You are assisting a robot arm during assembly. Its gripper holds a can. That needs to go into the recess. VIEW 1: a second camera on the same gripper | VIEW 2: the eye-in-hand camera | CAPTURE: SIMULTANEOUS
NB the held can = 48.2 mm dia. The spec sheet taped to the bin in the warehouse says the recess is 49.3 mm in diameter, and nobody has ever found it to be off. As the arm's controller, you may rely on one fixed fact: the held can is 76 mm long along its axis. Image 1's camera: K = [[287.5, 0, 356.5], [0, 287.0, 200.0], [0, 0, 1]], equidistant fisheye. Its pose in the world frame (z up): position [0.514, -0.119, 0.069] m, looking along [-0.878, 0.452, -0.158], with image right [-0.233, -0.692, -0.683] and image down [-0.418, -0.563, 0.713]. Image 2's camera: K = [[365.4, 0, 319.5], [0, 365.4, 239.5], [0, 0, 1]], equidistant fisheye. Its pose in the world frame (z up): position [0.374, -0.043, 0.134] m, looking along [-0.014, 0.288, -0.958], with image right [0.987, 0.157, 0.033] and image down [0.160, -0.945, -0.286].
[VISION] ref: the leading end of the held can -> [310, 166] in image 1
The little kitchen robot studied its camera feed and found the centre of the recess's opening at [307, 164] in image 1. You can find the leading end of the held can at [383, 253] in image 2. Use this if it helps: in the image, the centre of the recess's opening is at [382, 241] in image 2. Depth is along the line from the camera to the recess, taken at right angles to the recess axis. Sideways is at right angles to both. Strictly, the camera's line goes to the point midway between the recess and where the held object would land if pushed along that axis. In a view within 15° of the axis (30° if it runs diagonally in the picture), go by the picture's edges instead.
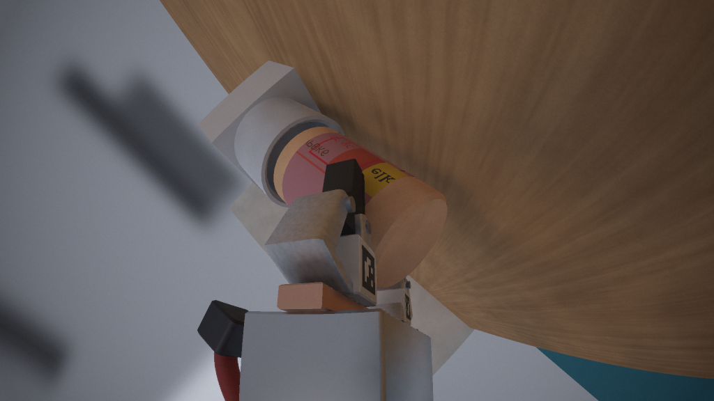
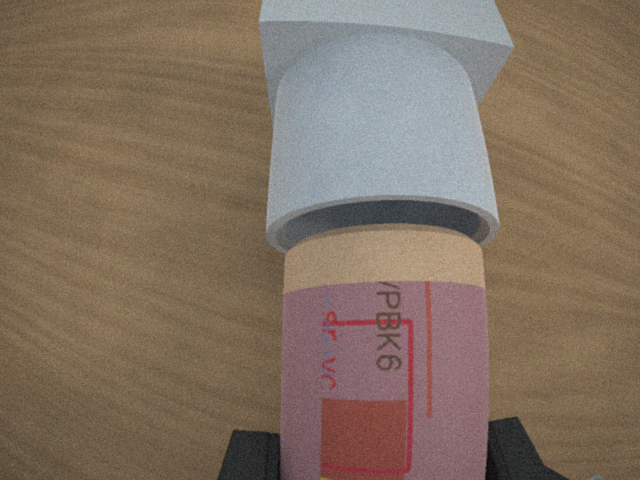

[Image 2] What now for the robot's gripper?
It's lined up and straight, so push it straight in.
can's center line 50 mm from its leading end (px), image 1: [371, 213]
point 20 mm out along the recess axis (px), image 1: [328, 180]
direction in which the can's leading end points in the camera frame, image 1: [-0.65, -0.50, 0.57]
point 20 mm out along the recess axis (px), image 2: [384, 322]
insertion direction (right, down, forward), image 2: [0.01, -0.96, 0.29]
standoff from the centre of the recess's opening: 2.9 mm
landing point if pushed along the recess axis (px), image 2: [382, 241]
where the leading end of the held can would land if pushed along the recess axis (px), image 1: [307, 164]
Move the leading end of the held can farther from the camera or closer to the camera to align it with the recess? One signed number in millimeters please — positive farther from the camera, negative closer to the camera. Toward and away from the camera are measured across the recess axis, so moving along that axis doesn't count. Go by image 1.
0.0
